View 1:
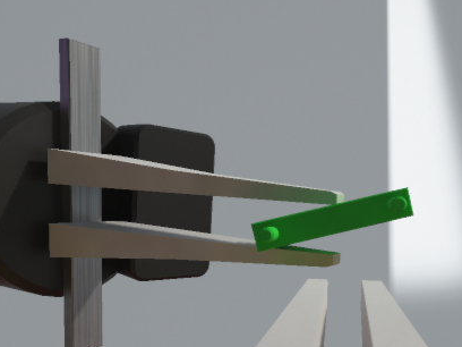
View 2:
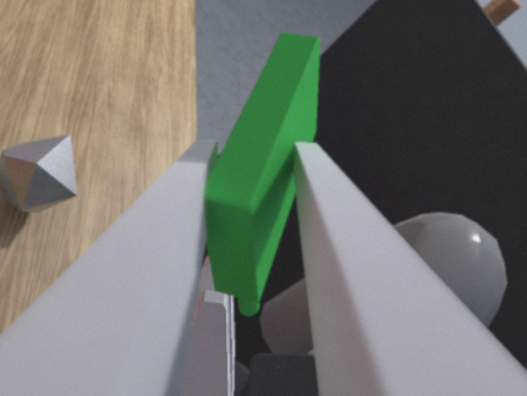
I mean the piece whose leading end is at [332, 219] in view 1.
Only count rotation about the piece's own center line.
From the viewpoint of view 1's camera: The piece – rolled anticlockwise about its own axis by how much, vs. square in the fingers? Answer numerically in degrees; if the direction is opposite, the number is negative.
17
